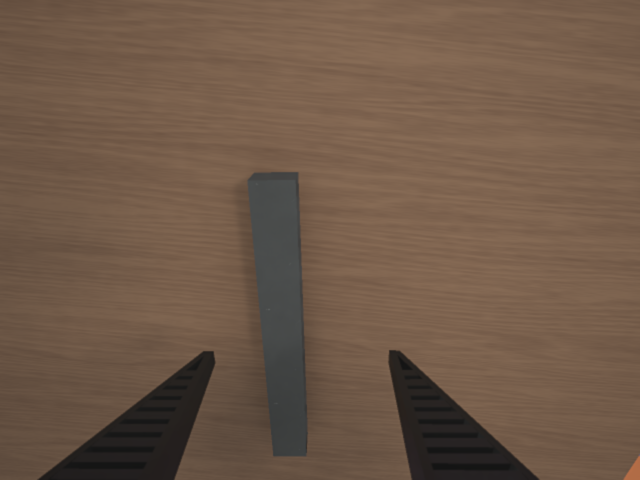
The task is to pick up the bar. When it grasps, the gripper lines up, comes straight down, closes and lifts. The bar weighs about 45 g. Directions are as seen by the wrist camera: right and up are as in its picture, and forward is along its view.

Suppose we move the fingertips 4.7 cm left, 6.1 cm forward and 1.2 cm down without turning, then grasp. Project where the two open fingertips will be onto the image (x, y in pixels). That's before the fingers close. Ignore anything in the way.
(160, 341) and (276, 341)

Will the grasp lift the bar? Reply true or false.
false
